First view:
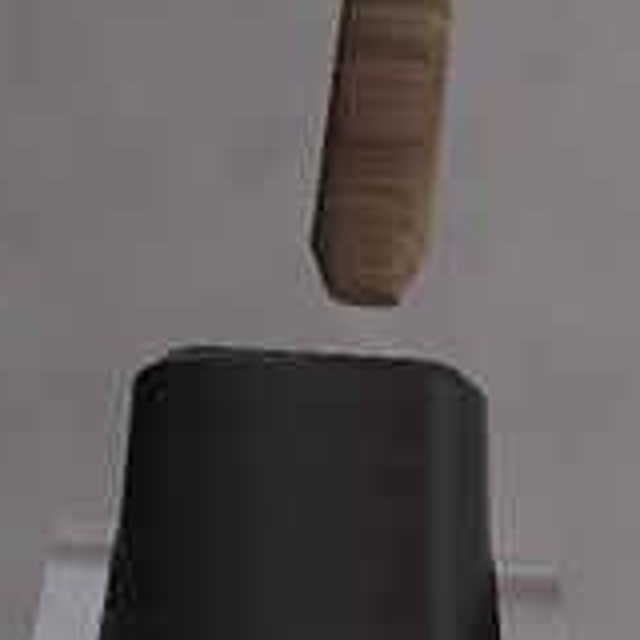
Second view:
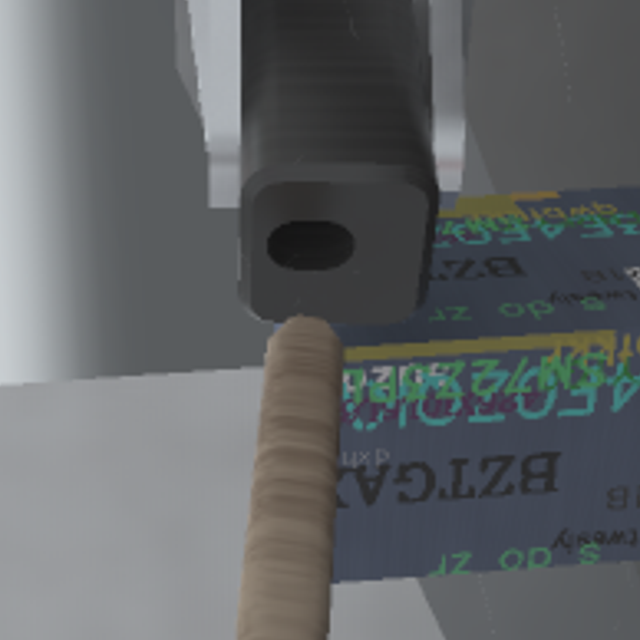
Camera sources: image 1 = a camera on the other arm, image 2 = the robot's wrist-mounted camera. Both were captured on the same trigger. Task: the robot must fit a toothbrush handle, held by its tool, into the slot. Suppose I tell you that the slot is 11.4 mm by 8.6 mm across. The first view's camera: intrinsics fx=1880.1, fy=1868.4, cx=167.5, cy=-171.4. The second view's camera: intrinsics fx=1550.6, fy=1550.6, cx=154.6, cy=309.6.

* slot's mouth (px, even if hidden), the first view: [355, 409]
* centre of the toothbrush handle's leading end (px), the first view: [363, 298]
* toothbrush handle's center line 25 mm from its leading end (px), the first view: [395, 24]
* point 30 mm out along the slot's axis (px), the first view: [364, 63]
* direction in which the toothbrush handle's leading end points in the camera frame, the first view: [-0.17, 0.83, -0.54]
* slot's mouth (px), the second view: [310, 245]
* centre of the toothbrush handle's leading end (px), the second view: [307, 328]
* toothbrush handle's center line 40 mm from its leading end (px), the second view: [287, 570]
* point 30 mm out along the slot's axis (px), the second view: [318, 417]
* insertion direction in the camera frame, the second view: [0.04, -0.69, 0.72]
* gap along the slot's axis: 11 mm
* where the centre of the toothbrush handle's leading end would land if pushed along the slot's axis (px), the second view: [305, 271]
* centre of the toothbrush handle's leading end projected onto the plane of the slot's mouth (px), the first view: [360, 431]

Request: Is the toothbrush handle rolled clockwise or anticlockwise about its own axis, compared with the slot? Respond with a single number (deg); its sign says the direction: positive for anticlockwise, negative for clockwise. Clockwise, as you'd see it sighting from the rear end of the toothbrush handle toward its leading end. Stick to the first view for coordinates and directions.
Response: -6

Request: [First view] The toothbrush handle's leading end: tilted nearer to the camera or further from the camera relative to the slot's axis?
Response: further

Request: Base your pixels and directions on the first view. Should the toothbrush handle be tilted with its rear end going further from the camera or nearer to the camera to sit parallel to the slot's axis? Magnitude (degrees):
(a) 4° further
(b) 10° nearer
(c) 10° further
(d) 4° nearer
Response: a

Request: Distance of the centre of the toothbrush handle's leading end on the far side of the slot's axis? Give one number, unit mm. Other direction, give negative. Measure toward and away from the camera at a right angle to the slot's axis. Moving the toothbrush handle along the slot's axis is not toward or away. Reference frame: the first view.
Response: 4

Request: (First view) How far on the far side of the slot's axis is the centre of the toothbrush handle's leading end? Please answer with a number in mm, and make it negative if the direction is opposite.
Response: 4

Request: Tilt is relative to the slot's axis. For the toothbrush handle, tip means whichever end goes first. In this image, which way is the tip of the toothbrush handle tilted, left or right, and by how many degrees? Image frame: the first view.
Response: Left, 5 degrees

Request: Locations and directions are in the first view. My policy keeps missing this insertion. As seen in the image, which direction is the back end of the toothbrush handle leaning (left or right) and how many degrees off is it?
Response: Right, 5 degrees
